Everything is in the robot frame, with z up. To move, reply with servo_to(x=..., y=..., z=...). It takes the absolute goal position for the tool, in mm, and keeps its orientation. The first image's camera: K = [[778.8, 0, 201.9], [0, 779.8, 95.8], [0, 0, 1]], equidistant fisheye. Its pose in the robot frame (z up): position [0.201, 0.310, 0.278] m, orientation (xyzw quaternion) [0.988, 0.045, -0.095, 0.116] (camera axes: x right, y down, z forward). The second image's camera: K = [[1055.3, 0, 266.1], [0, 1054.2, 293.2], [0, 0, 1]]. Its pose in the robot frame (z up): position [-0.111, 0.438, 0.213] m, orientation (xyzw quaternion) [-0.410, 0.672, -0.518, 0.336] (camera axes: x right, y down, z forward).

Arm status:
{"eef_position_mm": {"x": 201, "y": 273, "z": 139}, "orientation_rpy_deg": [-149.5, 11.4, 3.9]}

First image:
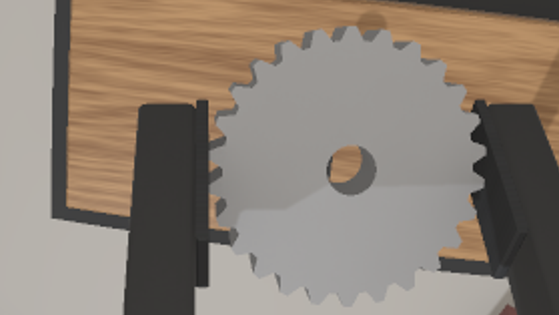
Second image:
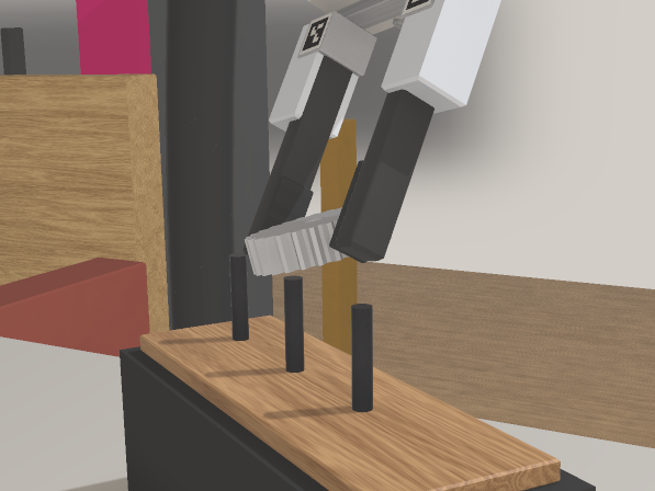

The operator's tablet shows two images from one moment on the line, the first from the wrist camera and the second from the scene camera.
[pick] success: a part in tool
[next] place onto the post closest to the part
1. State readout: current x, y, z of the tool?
{"x": 201, "y": 273, "z": 139}
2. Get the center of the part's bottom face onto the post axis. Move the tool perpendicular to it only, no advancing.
servo_to(x=196, y=260, z=139)
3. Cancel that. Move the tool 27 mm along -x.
servo_to(x=174, y=273, z=139)
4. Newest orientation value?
[-149.5, 11.4, 3.9]
